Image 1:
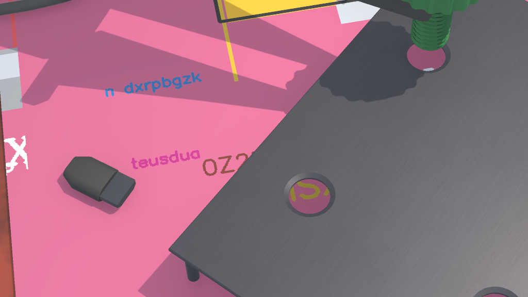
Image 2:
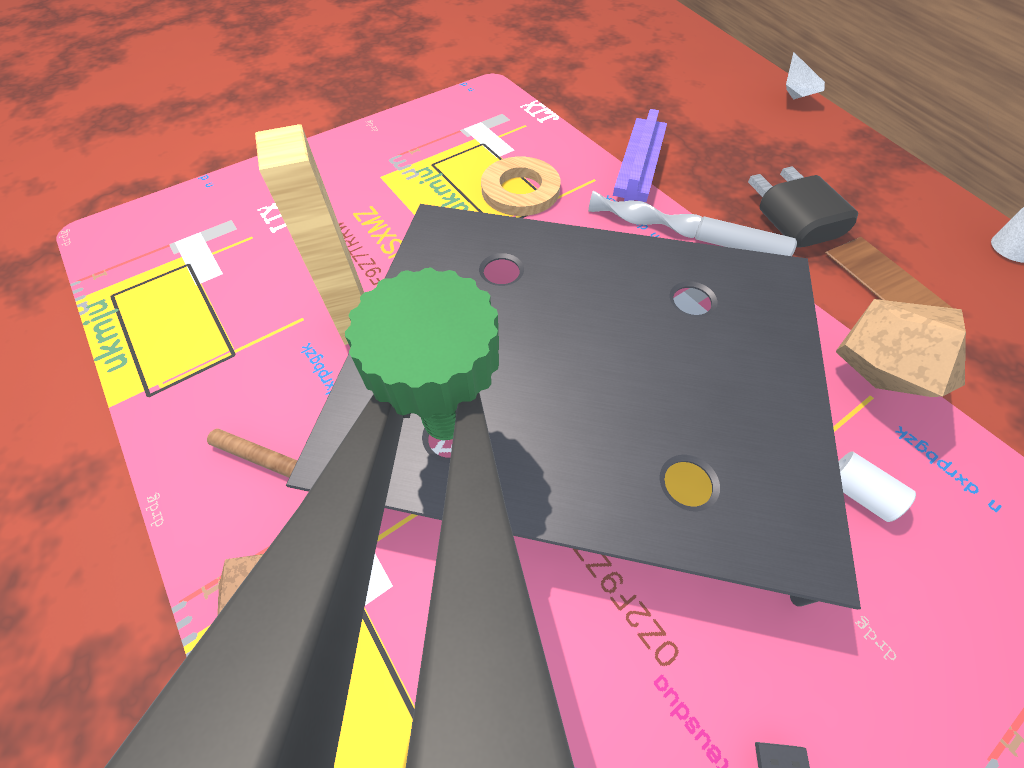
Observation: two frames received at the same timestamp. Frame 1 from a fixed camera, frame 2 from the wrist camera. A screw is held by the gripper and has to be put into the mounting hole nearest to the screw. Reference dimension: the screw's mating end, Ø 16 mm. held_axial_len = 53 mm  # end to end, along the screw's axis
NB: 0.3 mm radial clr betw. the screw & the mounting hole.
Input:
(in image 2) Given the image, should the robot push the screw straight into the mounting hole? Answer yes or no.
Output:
Yes. It's lined up and straight, so slide it straight in.
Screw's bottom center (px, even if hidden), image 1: (429, 36)
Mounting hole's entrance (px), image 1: (426, 53)
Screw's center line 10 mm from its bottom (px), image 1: (431, 21)
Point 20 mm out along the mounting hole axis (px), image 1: (431, 24)
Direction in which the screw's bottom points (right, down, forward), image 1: [0.03, 0.54, 0.84]
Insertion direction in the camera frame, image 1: [0.03, 0.54, 0.84]
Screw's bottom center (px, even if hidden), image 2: (446, 420)
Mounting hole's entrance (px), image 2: (450, 435)
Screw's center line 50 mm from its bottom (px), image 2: (424, 330)
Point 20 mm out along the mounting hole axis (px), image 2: (443, 408)
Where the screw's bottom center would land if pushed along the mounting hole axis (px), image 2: (450, 435)
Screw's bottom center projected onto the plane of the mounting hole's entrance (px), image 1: (426, 53)
